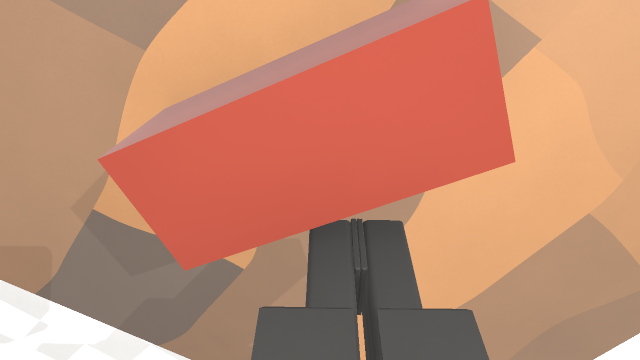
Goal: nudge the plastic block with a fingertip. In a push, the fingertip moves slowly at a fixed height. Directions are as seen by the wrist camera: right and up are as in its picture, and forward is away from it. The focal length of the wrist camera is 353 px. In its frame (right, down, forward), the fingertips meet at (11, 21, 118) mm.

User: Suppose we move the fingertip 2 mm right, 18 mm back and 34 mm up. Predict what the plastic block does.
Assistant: It slides, and turns counterclockwise by about 15° (seen from above).
